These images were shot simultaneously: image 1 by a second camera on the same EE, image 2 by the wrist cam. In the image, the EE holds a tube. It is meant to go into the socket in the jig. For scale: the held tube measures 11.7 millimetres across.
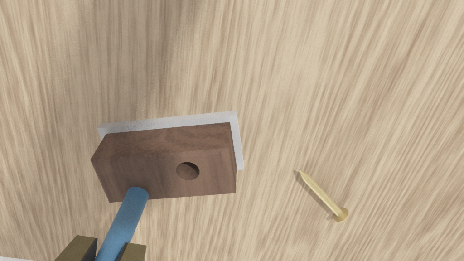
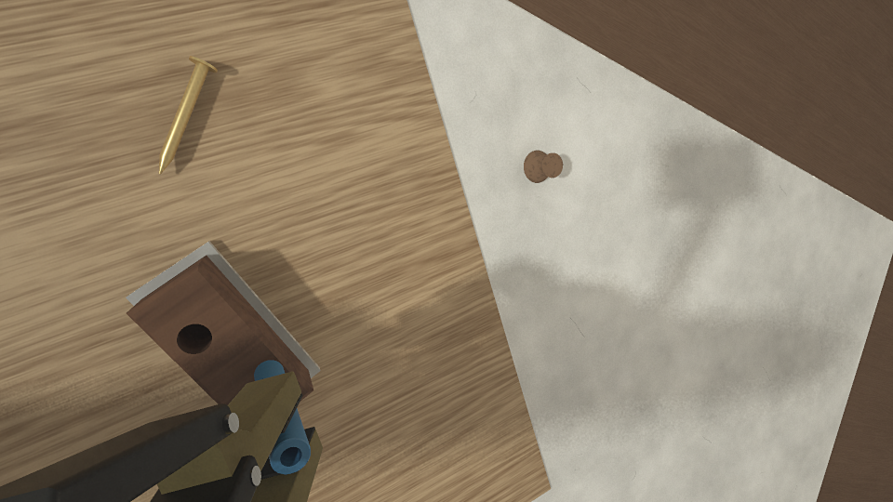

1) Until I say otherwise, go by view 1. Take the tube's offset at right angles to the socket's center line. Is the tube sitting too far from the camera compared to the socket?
Yes
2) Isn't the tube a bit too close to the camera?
No
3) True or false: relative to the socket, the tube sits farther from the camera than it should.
True
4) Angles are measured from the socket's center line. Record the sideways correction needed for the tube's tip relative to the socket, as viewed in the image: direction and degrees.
Left, 3°
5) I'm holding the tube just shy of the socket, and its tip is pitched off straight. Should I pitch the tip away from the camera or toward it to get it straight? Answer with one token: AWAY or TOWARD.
AWAY
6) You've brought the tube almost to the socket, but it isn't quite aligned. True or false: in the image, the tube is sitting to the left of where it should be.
True
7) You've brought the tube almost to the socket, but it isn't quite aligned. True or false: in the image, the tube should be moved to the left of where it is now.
False
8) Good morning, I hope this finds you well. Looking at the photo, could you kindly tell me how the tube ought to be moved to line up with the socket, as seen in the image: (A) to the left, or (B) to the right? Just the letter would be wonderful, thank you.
B
